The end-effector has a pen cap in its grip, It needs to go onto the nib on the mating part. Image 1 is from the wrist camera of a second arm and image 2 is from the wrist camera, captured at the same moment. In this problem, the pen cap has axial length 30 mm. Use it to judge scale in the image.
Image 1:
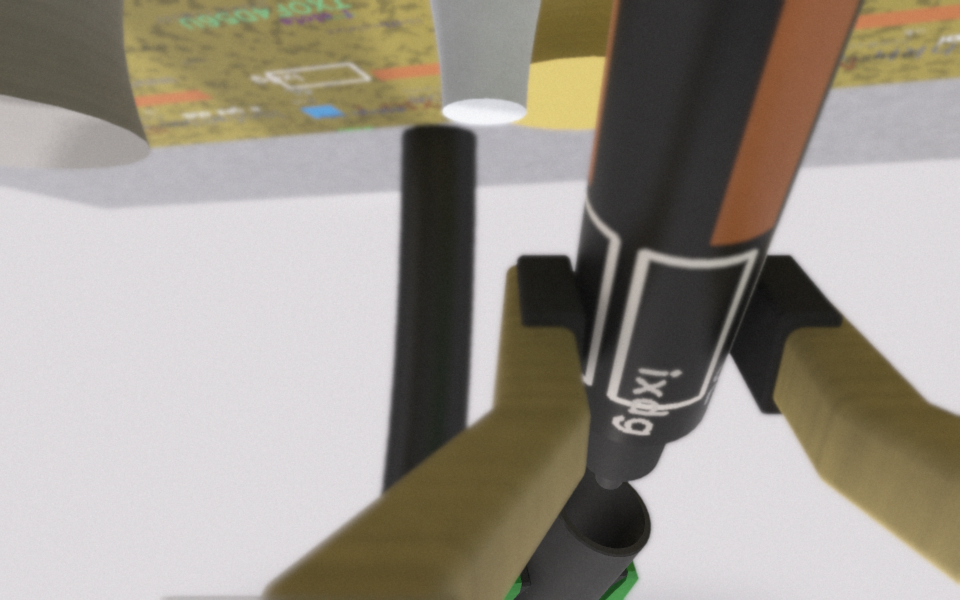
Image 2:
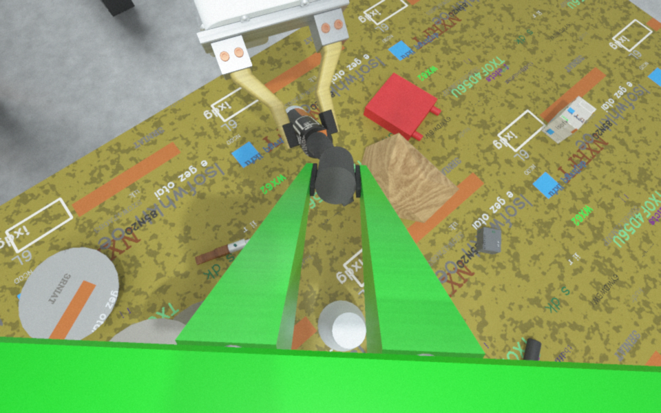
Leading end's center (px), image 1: (603, 507)
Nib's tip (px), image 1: (608, 477)
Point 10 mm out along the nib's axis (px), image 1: (600, 511)
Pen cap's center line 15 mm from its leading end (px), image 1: (567, 554)
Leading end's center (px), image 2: (336, 162)
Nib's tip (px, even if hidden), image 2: (328, 154)
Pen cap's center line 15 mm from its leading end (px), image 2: (335, 173)
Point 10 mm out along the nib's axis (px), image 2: (333, 160)
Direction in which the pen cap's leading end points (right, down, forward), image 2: [0.03, -0.46, 0.89]
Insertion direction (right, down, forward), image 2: [-0.29, -0.45, 0.85]
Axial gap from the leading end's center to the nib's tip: 11 mm
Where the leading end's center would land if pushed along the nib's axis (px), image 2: (330, 156)
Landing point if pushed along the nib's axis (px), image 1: (613, 470)
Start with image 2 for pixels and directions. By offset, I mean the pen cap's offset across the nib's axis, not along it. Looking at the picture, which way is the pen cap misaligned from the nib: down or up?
Down
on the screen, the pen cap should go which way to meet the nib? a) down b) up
b
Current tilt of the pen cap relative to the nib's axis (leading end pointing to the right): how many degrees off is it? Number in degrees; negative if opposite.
+19
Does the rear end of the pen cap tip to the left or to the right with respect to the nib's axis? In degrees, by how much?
19 degrees left
